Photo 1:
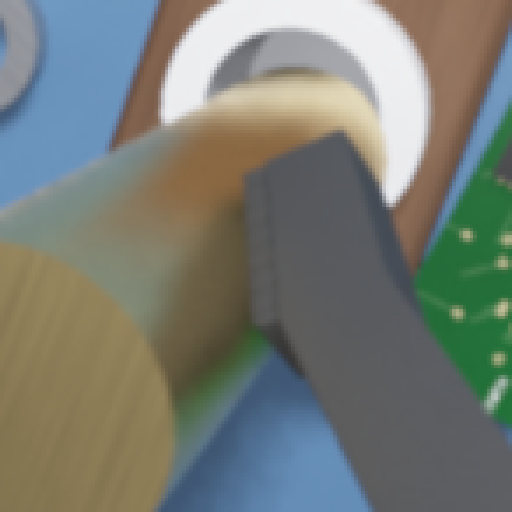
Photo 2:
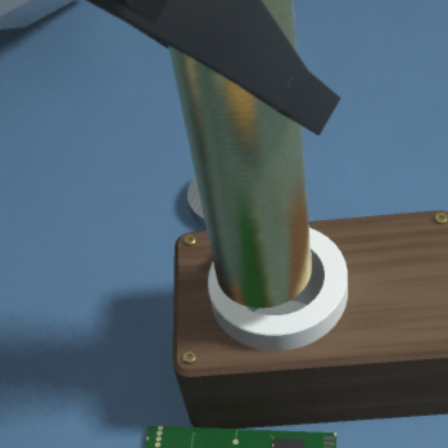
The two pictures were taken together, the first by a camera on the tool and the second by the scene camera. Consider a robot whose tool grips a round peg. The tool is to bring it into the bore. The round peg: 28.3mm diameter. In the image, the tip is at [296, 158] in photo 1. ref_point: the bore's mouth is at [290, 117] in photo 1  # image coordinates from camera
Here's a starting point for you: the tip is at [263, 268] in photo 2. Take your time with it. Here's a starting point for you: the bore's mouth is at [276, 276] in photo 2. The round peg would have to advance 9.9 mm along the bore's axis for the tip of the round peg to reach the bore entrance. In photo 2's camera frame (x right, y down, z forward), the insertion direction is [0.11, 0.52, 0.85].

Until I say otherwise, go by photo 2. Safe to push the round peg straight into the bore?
Not yet. Move the round peg 3.6 mm right and 4.2 mm farther from the camera. Then push it straight in.
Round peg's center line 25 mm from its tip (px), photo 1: [259, 191]
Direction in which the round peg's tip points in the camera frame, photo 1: [0.29, -0.01, 0.96]
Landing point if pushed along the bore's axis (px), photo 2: [266, 288]
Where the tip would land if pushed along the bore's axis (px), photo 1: [309, 147]
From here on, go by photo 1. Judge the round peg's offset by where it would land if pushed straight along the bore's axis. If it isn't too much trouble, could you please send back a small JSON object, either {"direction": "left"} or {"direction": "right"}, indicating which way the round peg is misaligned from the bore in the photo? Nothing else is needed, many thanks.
{"direction": "right"}
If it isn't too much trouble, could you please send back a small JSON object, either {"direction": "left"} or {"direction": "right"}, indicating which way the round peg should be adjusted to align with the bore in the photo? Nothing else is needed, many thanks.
{"direction": "left"}
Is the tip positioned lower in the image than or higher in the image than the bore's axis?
Lower
